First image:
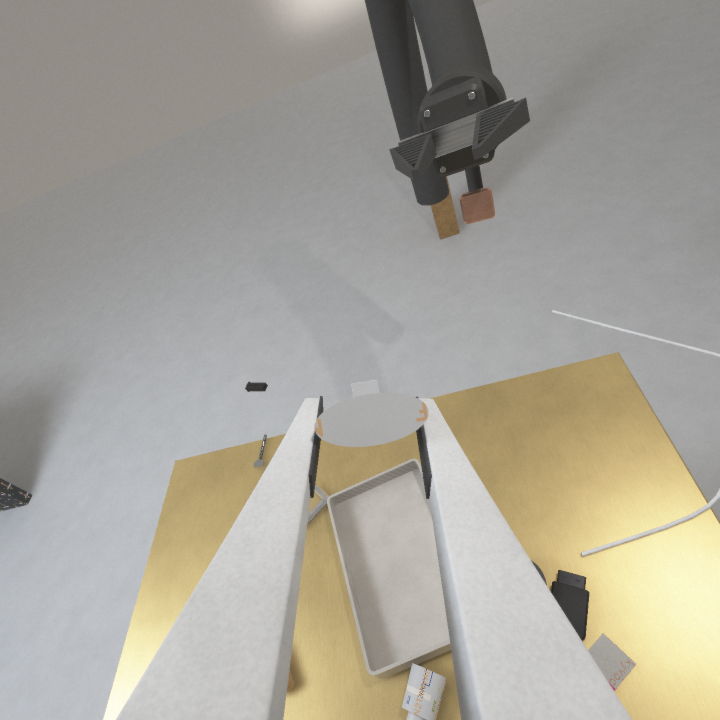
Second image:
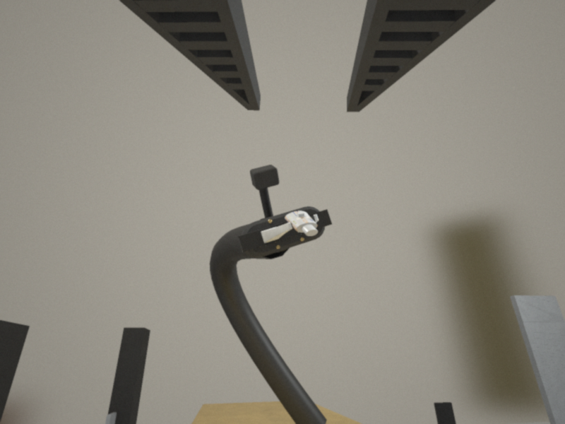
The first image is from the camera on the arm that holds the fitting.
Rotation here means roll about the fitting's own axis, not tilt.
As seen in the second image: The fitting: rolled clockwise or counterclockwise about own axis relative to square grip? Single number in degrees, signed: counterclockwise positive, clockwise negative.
-9
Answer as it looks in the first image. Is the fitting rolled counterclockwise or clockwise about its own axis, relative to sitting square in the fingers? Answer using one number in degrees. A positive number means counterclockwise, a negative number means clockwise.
9
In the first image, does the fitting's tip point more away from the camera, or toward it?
Away
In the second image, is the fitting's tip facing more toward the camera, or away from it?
Toward
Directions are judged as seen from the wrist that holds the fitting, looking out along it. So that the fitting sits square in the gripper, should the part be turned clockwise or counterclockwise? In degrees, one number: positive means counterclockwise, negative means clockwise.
-9
